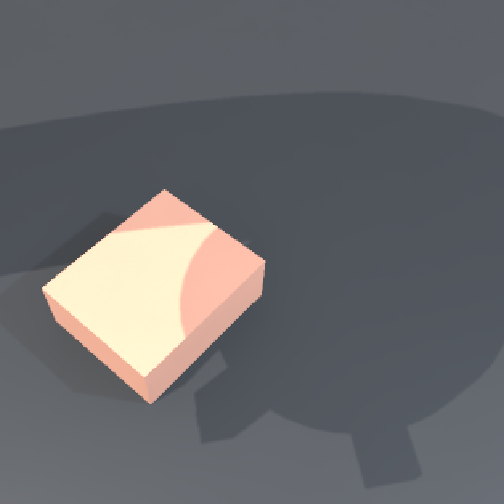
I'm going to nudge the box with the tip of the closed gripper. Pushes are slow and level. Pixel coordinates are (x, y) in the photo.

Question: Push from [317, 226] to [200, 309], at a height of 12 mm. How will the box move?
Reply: It slides, and turns clockwise by about 30° (seen from above).
